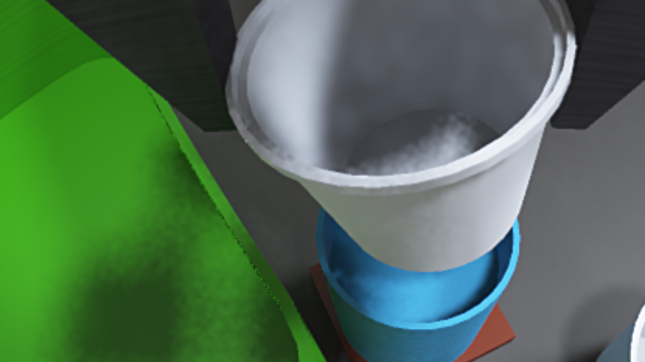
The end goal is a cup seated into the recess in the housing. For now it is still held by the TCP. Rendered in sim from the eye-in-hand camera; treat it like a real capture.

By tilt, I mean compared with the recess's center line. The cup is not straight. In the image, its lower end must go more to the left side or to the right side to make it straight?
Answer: left
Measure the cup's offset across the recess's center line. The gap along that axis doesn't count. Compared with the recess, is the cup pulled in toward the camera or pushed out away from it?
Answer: Pushed out
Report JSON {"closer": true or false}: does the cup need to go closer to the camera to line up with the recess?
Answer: {"closer": true}
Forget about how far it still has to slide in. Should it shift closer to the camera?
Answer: Yes
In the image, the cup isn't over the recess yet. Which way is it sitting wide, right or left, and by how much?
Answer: Right, 1.0 mm
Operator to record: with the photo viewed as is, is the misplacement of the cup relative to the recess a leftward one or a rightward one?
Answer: Rightward
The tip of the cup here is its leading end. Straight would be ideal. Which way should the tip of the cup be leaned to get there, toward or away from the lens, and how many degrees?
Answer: Toward the lens, 4°
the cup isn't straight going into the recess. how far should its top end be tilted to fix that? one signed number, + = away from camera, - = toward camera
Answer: +4°
